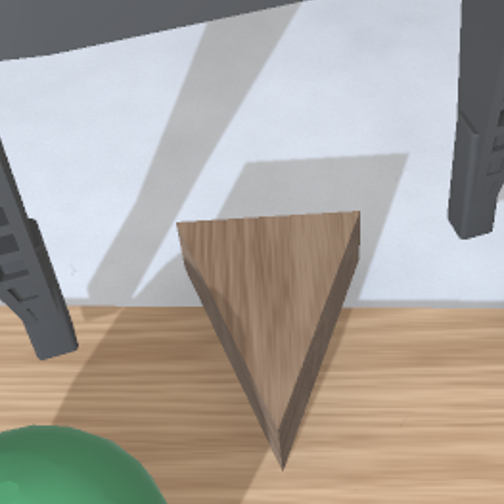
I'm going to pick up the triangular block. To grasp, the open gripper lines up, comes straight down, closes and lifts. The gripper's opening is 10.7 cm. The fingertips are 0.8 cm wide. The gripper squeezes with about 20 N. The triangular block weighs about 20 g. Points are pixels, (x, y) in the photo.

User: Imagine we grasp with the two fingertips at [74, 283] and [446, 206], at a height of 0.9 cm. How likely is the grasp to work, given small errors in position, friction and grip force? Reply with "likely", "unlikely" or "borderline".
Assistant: borderline
